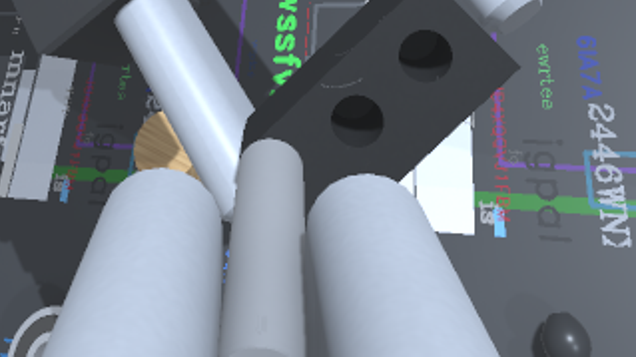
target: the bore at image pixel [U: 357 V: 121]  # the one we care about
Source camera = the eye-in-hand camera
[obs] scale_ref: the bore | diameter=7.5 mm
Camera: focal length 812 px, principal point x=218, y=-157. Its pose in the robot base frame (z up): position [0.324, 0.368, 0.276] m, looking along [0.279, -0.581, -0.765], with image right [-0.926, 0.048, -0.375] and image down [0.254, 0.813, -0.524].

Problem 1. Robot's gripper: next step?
Swing the gripped round peg's tail end 8.0° to the near side, pivoting on its tip. Shift the gripped round peg 11.1 mm right and 5.5 mm to the far side. Then push it straight in.

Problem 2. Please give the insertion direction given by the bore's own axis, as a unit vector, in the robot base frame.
[0.19, -0.58, -0.79]

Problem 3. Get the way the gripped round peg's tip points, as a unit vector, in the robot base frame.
[0.16, -0.69, -0.71]

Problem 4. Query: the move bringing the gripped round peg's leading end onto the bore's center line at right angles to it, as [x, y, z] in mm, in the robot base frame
[-9.8, 4.7, -5.9]
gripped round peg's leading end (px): x=270, y=169
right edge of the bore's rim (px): x=383, y=119
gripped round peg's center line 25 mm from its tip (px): x=262, y=342
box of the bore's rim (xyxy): [331, 95, 383, 147]
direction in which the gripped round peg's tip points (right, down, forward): [0.09, -0.15, 0.99]
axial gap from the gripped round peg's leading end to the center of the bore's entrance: 28.6 mm
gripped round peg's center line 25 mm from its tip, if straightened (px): x=262, y=299
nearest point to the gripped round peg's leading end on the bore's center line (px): x=379, y=214
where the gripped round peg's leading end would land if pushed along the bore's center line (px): x=275, y=88
